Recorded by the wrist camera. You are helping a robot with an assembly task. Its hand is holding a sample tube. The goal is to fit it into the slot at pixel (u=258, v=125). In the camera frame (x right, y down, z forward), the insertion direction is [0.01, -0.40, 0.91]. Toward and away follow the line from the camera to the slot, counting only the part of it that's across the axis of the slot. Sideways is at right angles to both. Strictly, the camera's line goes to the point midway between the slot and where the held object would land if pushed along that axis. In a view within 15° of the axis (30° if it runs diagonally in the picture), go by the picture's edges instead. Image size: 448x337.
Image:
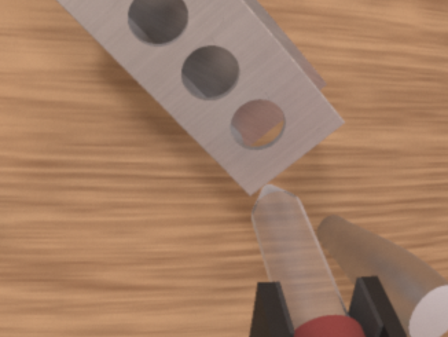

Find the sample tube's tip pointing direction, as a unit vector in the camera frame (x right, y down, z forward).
[0.00, -0.39, 0.92]

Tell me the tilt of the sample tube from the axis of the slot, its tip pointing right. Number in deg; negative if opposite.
-1

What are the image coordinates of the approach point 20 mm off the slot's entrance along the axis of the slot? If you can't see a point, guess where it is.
(270, 157)

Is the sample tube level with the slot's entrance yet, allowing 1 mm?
no

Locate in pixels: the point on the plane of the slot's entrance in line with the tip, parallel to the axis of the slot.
(261, 170)

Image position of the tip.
(268, 189)

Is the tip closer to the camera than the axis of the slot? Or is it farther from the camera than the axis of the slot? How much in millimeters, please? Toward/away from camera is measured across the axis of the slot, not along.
farther, 15 mm

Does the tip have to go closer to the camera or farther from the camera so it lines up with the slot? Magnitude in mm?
closer, 15 mm

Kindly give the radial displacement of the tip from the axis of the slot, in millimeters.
16 mm
